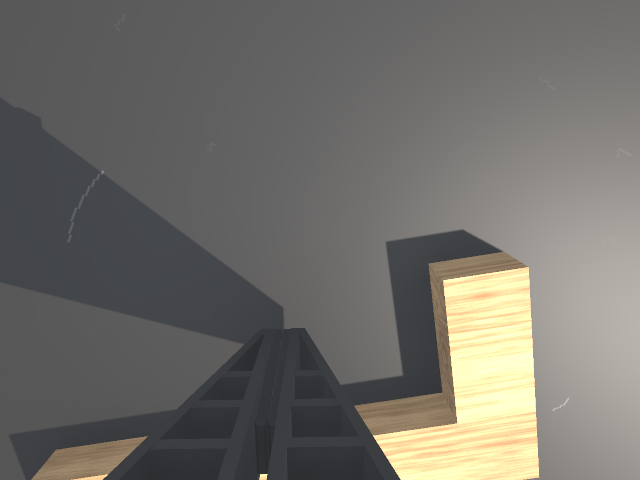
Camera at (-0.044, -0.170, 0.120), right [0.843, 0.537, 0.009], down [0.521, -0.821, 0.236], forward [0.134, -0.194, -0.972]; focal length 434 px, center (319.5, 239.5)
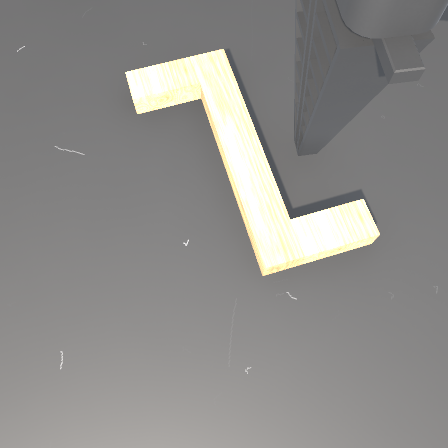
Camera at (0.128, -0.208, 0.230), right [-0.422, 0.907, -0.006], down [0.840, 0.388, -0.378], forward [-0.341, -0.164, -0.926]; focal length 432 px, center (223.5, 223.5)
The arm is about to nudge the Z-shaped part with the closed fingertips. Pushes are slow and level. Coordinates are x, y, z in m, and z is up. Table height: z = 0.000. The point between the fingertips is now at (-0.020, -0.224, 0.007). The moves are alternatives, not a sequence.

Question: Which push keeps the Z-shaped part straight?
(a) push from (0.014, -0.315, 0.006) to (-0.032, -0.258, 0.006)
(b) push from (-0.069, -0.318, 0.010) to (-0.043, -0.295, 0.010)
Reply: (b)

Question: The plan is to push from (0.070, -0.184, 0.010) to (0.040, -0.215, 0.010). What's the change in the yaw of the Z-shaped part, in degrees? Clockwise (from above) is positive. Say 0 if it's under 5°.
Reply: 0

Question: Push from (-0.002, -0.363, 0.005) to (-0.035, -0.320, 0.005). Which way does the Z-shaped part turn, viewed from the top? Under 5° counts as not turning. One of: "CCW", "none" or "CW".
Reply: CW

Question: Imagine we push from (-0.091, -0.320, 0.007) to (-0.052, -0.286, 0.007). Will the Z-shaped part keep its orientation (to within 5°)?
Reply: Yes.

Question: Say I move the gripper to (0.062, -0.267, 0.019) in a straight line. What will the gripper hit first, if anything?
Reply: The Z-shaped part

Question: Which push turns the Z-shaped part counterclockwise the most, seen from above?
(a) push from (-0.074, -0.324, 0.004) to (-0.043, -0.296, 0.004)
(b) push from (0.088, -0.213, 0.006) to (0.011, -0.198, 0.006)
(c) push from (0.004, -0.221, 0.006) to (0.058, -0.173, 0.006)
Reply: (b)
